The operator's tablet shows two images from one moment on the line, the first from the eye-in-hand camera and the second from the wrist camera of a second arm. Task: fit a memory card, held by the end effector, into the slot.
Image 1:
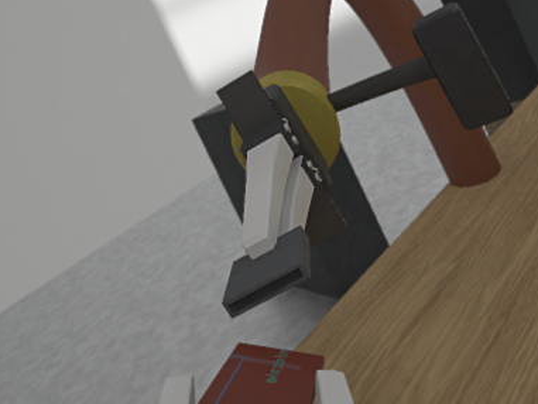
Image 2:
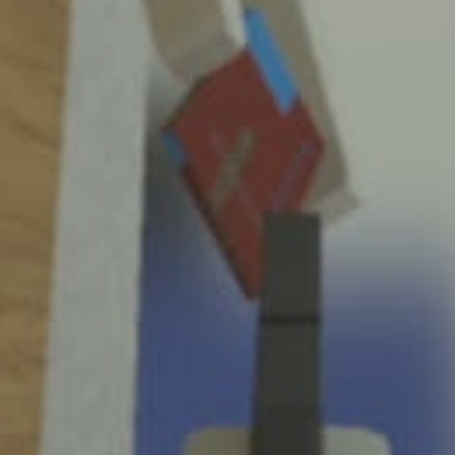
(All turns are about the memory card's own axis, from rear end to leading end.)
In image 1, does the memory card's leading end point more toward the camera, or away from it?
Away
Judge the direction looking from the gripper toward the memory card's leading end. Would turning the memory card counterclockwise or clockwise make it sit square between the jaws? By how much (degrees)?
Counterclockwise, 1 degree
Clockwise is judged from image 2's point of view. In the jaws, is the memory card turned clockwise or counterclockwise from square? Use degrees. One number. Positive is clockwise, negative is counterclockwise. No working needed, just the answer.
-1
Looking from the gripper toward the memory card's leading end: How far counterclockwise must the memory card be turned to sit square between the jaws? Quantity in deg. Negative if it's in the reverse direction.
1
